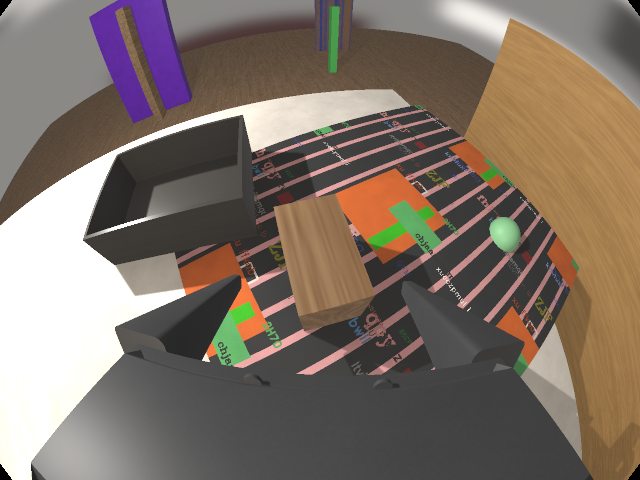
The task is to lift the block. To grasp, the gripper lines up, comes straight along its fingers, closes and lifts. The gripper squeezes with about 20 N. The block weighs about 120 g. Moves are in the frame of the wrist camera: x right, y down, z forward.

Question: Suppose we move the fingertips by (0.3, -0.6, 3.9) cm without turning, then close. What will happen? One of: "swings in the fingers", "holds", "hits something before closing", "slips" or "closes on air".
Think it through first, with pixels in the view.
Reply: Open fingertips: (261, 264) and (388, 269)
Their height above the table: 2.5 cm
Way in: clear.
The fingers overlap it by 4.7 cm from their tips.
Width at the pads: 5.7 cm
Once gripped, the pads press on it head-on.
Weight: about 120 g
Center of mass: (319, 265)
The pads can hold that.
Answer: holds
